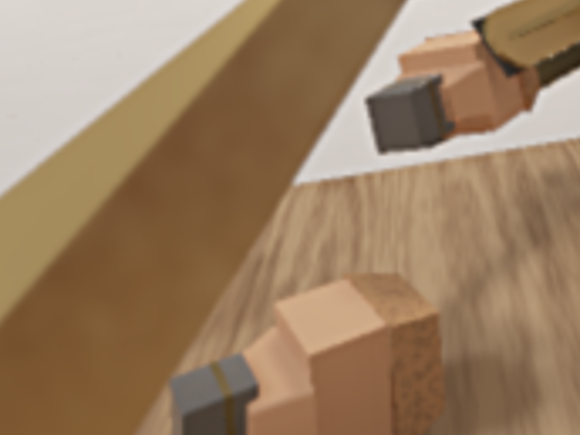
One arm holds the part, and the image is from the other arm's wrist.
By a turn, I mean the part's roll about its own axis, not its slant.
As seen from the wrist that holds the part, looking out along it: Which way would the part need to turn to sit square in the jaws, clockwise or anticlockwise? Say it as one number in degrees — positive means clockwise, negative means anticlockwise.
28.2
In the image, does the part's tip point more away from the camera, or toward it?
Toward
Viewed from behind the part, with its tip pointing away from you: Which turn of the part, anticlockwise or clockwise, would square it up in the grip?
Clockwise
